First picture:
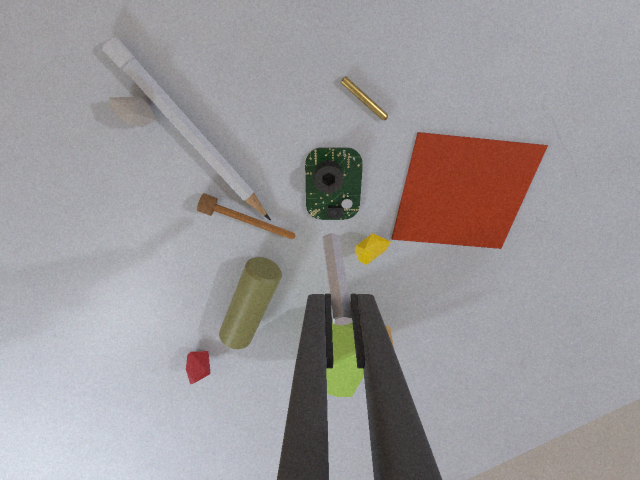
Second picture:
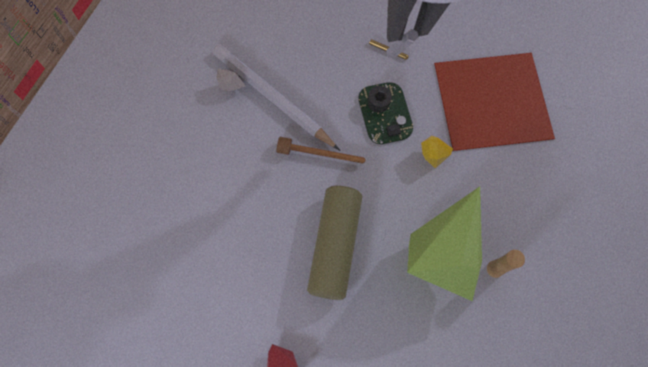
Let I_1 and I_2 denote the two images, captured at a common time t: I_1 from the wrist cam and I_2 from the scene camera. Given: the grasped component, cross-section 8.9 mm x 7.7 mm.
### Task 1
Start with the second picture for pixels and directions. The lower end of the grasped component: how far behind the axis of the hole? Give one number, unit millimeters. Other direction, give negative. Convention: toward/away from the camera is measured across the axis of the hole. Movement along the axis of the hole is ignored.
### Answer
-1

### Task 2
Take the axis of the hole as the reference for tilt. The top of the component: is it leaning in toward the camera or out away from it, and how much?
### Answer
In toward the camera, 13 degrees

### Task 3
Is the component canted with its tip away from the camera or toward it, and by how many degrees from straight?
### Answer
Tip away from the camera, 13°

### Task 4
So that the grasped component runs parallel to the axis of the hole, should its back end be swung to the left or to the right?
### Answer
Left

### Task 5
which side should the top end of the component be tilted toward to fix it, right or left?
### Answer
left

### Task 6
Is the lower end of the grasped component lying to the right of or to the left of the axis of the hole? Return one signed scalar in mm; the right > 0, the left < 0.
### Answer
0
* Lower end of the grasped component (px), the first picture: [330, 238]
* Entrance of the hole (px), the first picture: [328, 180]
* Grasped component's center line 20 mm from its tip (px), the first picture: [335, 272]
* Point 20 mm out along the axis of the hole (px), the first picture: [329, 193]
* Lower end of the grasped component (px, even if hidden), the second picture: [391, 52]
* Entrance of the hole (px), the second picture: [380, 96]
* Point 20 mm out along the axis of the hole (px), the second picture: [383, 84]
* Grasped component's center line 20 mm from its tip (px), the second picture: [400, 45]
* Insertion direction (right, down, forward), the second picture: [-0.03, 0.30, 0.95]
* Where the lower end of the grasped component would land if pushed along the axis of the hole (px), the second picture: [379, 97]
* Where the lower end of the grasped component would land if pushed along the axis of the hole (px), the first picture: [328, 181]

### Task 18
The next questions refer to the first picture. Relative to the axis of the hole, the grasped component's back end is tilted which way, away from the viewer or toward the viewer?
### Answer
Away

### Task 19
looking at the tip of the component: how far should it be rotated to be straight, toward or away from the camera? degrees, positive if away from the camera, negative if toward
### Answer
+18°
